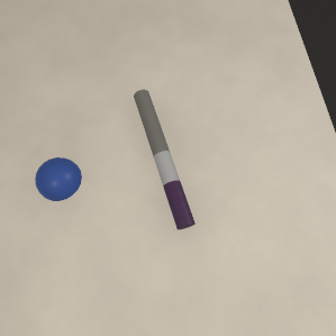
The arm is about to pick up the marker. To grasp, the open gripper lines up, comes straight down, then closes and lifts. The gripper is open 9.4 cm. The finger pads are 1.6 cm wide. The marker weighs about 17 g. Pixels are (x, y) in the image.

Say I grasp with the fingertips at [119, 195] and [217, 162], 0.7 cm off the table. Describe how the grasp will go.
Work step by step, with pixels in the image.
Way in: clear.
The fingers overlap it by 0.9 cm from their tips.
Width at the pads: 1.6 cm
Once gripped, the pads press on it head-on.
Weight: about 17 g
Center of mass: [162, 155], 2.5 cm horizontally from the middle of where it's gripped
The pads can hold that.
Answer: It's held firmly, and lifts cleanly.
